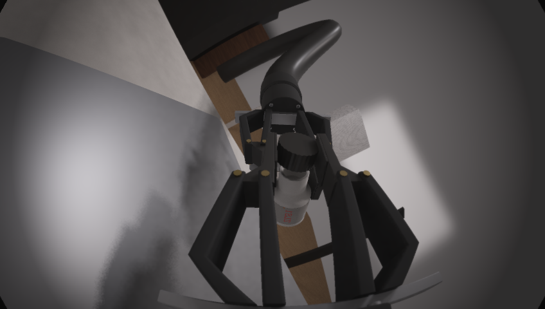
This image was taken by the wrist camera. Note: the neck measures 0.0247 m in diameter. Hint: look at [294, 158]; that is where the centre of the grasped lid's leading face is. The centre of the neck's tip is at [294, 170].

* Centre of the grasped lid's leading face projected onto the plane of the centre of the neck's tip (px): [292, 170]
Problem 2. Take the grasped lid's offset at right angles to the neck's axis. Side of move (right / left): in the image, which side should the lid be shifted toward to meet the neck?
Right
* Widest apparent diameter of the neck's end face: 29 px
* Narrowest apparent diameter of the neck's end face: 19 px
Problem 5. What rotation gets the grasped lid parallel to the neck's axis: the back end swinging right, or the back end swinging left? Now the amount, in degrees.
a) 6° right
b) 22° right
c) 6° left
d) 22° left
c
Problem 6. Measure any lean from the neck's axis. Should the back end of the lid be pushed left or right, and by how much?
Left, 6°
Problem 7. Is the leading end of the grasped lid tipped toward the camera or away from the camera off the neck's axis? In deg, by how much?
Toward, 2°
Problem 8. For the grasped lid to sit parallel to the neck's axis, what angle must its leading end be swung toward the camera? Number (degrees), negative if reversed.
-2
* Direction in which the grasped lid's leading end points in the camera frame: [-0.17, 0.79, 0.59]
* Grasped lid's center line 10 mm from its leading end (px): [297, 148]
